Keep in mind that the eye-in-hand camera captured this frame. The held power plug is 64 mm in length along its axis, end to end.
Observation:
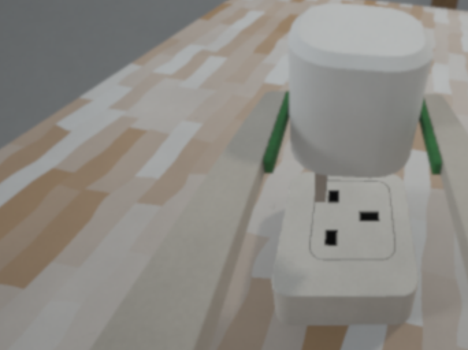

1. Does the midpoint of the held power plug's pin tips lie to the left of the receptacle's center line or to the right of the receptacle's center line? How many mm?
Left, 3.1 mm
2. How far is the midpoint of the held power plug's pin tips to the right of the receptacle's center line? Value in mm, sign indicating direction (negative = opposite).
-3.1
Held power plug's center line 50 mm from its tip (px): [358, 65]
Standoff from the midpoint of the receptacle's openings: 38.0 mm
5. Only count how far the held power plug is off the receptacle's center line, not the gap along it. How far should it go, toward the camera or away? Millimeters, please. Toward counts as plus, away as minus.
-9.6 mm
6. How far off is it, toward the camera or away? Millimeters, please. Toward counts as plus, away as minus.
+9.6 mm
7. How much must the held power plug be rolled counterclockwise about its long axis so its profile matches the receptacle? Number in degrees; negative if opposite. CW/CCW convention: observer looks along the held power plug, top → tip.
1
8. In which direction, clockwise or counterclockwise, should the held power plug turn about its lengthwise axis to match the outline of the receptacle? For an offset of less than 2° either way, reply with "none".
none
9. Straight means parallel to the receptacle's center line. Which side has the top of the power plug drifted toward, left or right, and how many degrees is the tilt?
Right, 2°
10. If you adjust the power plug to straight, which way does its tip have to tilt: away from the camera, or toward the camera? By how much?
Toward the camera, 3 degrees
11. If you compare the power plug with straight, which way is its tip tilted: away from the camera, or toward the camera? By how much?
Away from the camera, 3 degrees
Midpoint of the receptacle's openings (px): [352, 215]
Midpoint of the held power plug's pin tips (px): [347, 173]
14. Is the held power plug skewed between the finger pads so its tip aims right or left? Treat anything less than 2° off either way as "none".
Left
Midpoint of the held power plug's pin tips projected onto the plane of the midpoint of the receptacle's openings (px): [345, 234]
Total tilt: 3°
